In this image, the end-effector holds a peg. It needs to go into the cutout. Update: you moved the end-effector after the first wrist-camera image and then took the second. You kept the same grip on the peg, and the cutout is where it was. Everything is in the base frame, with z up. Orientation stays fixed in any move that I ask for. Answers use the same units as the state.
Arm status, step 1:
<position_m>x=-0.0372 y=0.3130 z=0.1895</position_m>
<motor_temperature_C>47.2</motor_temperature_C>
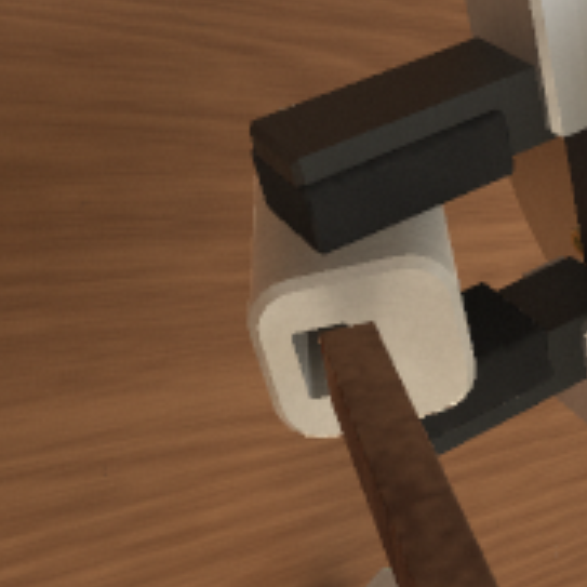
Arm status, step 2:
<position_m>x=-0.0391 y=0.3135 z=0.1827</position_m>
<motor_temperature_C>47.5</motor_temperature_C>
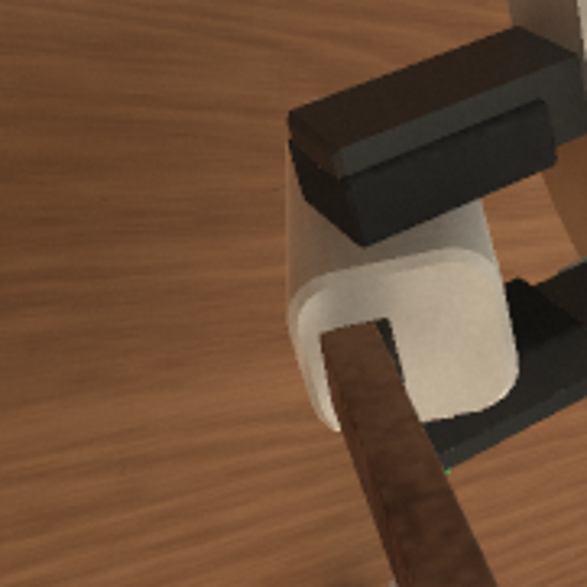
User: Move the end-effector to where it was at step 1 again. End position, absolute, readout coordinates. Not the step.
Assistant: x=-0.0372 y=0.3130 z=0.1895
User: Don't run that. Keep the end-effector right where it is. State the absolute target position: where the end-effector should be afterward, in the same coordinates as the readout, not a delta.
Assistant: x=-0.0391 y=0.3135 z=0.1827
